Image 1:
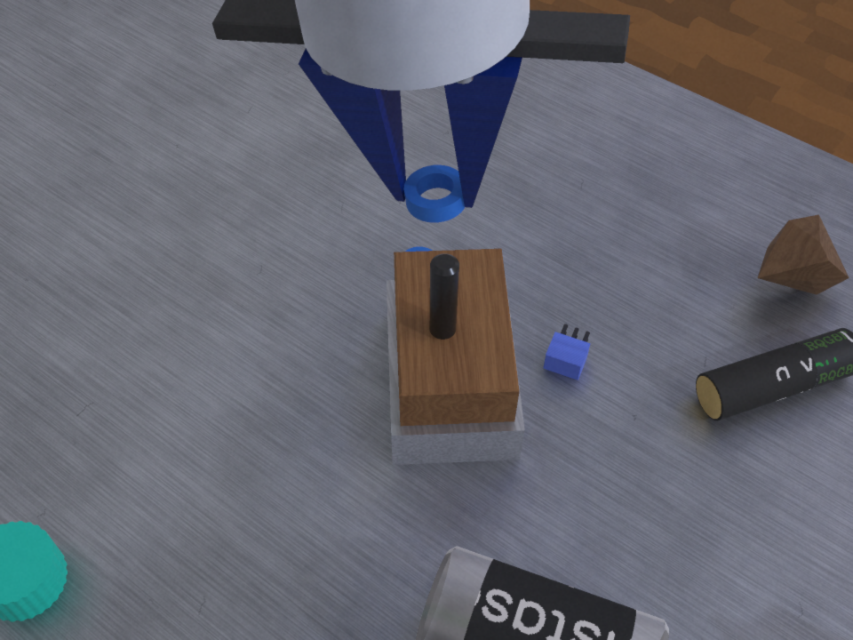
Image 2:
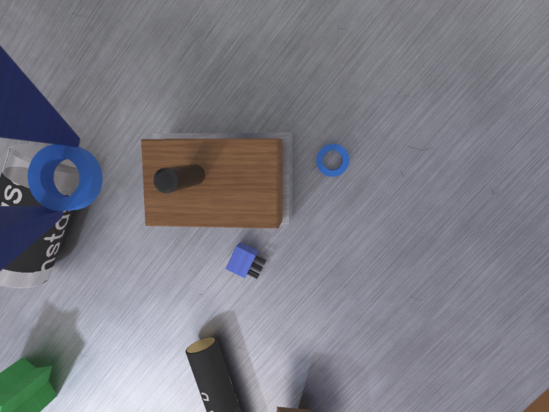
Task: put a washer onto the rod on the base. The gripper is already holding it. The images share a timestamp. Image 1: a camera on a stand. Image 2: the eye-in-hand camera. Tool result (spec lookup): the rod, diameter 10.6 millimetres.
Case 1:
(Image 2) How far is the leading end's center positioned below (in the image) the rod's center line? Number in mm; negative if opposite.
-5.9
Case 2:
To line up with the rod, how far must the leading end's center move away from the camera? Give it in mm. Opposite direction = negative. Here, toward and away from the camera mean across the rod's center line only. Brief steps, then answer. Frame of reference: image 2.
Image 2: leading end at (72, 178), rod at (164, 180)
Image 1: leading end at (436, 201), rod at (444, 262)
Let g be the gap along the axis, d the offset away from image 2's camera, and s the offset downward in image 2
s ≈ -5.9 mm
In image 2 it looks 26.2 mm out along the axis: 0.38 g + 0.92 d + 0.04 s = 26.2
In image 1 it looks 19.1 mm out along the axis: 0.64 g - 0.75 d + 0.18 s = 19.1
Solving: g = 43.9 mm, d = 10.6 mm
Answer: -10.6
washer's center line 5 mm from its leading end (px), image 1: (435, 189)
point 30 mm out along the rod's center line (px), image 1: (446, 204)
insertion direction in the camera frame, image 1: [0.00, 0.59, 0.81]
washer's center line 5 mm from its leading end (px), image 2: (62, 177)
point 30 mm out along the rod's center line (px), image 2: (130, 187)
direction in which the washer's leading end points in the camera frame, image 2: [0.07, -0.06, 1.00]
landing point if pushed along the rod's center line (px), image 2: (137, 170)
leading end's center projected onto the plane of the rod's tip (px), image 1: (434, 287)
